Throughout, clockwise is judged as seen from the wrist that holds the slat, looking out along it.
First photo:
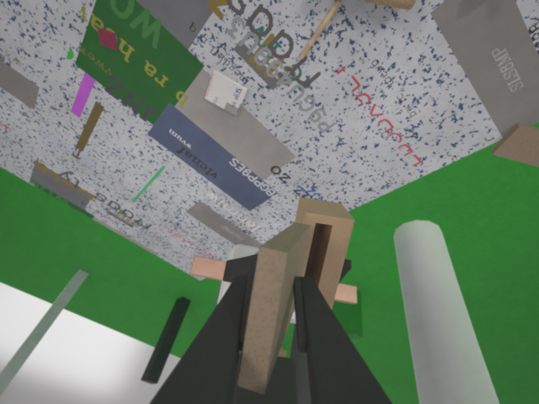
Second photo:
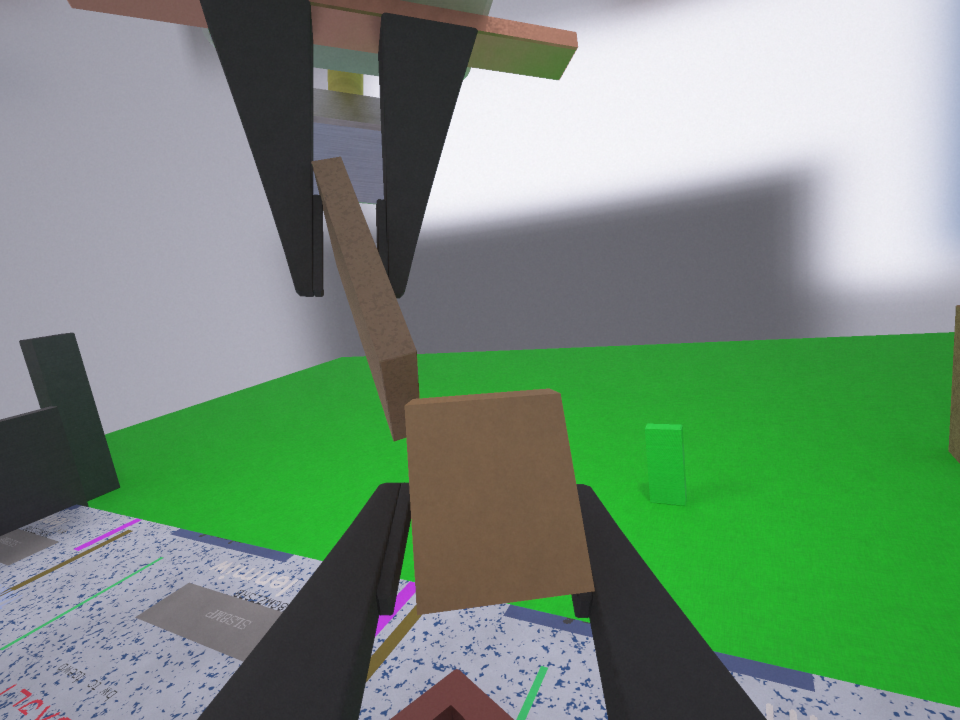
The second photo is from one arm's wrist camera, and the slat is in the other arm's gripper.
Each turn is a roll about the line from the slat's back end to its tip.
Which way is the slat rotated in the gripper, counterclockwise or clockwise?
clockwise
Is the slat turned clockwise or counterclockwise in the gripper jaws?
clockwise
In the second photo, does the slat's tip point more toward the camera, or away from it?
toward
